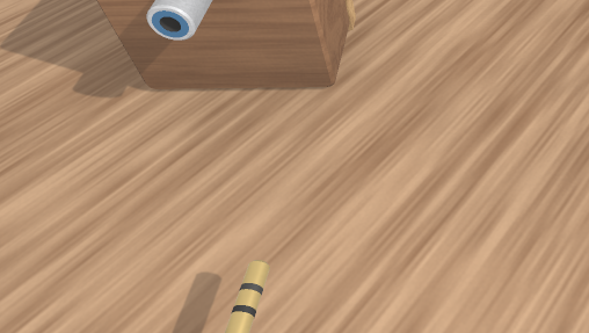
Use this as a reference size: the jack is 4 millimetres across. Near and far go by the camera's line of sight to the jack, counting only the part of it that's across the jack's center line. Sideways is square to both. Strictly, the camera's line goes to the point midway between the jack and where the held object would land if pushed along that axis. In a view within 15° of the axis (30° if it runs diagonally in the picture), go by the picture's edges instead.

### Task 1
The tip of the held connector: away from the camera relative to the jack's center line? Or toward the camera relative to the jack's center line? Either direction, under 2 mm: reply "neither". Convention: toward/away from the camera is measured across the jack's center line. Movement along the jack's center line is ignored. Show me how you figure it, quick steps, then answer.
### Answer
Tip at (260, 263), jack at (170, 24)
Gap along the axis ≈ 39.8 mm
Pushed straight in, it lands at (310, 90)
Its miss has a component of 13.9 px away from the camera
Scale that way ≈ 3.31 px/mm
Offset = 13.9 / 3.31 = 4.2 mm
Answer: away
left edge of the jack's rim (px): (159, 20)
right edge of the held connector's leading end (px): (267, 265)
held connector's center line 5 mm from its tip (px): (250, 292)
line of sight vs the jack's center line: 47°
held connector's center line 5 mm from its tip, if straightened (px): (251, 292)
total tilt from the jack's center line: 3°
